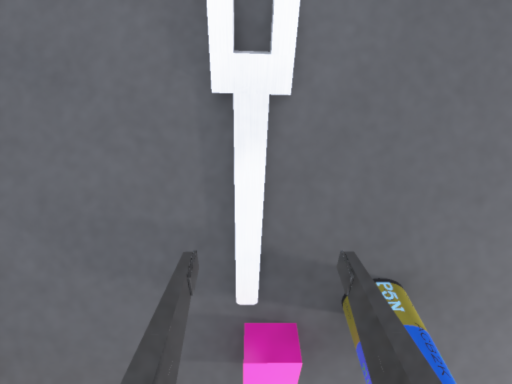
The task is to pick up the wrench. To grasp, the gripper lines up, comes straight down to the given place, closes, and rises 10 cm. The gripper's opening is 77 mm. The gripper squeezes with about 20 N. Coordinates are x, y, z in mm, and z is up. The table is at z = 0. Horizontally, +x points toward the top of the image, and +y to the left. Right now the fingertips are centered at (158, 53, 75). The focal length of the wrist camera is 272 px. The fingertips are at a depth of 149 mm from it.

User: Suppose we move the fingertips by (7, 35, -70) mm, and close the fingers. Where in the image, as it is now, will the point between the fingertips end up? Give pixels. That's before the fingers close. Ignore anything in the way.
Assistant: (217, 182)

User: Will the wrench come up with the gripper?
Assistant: Yes
